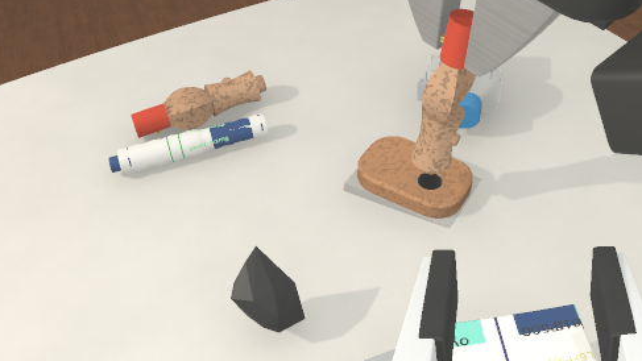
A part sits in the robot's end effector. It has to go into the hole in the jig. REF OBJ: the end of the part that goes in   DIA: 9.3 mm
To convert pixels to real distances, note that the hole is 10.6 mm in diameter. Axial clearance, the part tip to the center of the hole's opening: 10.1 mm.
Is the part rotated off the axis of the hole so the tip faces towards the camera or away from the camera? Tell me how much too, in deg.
towards, 1°
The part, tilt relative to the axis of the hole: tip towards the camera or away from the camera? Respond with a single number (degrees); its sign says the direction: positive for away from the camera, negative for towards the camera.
-1
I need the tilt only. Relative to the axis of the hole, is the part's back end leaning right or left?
right
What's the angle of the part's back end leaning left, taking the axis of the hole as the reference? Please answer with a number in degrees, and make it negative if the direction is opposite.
-5
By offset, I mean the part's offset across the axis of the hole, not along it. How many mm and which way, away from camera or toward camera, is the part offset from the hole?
2 mm toward the camera.
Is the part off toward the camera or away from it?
toward
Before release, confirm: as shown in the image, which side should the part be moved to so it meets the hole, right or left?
Right
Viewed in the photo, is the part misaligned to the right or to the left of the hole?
Left
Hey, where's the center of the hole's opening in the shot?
(430, 181)
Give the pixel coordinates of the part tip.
(428, 167)
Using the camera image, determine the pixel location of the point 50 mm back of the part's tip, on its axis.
(452, 73)
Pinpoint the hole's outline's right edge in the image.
(441, 182)
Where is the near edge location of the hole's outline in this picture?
(429, 189)
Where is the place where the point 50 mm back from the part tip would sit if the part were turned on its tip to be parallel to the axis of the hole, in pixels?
(440, 73)
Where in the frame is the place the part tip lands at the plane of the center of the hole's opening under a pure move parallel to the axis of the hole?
(426, 183)
